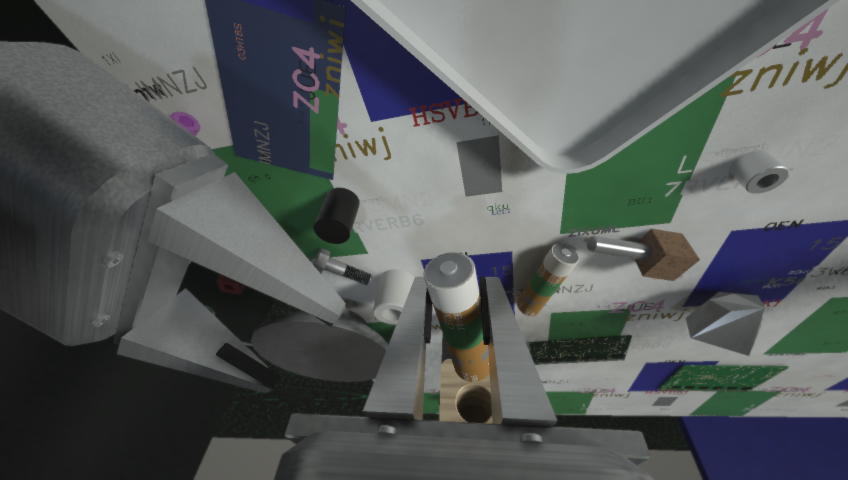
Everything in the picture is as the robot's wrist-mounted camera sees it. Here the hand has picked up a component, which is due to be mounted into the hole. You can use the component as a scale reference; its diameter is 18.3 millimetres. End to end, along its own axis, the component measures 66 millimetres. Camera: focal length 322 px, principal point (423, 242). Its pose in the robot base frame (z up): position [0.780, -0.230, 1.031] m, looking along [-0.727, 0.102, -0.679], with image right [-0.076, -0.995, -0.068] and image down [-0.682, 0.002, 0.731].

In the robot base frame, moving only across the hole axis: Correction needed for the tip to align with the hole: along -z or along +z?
+z
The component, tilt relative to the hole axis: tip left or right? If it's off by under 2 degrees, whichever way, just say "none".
Right
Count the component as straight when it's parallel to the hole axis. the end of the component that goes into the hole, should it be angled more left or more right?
left
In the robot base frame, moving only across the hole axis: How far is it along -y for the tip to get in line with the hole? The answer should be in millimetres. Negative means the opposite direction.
2
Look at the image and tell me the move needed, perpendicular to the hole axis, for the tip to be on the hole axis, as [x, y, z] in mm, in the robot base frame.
[0.0, -1.9, 7.9]
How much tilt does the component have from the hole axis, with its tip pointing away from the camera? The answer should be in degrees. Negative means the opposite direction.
-4.8
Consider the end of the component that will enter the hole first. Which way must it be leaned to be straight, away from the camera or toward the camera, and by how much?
Away from the camera, 4.8°
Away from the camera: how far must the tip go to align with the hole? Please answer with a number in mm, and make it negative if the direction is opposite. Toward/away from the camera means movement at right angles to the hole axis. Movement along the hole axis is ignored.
-8
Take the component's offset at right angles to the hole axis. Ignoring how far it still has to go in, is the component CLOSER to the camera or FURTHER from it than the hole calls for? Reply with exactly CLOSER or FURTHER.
FURTHER
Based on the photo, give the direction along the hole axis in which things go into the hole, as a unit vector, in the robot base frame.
[-1.00, 0.00, 0.00]
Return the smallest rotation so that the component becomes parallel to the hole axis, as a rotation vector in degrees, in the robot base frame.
[0, -6, -9]
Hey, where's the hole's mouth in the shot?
(474, 403)
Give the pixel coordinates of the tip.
(472, 363)
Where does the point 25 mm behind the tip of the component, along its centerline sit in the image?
(465, 333)
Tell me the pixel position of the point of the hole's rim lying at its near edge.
(472, 423)
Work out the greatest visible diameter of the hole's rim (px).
40
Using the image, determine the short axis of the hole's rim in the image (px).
36
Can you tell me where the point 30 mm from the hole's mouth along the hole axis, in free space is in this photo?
(477, 382)
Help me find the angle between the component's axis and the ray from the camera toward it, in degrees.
29.3
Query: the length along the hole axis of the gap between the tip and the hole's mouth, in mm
33
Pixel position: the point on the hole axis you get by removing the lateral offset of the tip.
(477, 380)
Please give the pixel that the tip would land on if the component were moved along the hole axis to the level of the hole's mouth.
(470, 387)
